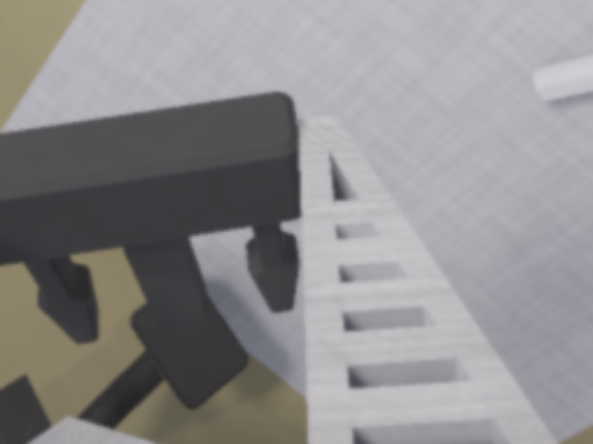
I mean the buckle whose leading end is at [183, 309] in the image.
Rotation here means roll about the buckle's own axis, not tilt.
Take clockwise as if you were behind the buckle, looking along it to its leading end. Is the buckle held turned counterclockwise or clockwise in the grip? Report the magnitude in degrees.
counterclockwise, 5.0°

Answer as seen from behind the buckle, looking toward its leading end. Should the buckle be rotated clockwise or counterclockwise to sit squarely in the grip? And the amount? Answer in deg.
clockwise, 5.0°

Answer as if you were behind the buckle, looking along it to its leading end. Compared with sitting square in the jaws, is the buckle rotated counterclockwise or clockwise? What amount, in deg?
counterclockwise, 5.0°

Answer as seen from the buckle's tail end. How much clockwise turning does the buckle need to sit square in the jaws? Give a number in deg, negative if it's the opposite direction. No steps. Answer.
+5.0

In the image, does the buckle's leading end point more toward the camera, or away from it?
away
